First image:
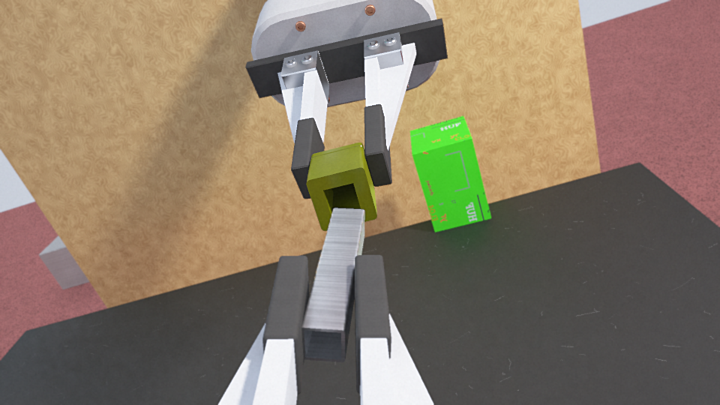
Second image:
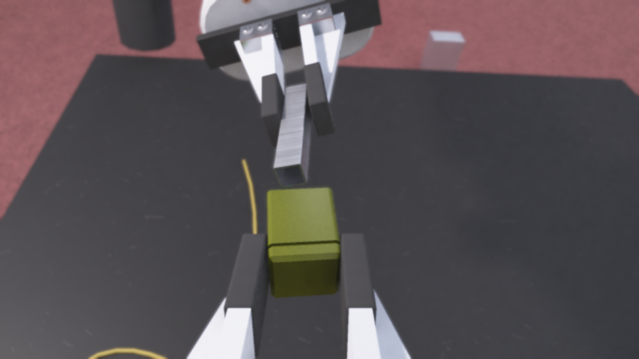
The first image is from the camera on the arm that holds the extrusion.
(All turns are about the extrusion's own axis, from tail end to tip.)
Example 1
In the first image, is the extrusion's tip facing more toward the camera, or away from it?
Away
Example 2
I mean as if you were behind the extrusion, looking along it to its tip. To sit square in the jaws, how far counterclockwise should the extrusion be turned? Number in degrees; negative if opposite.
-0.2
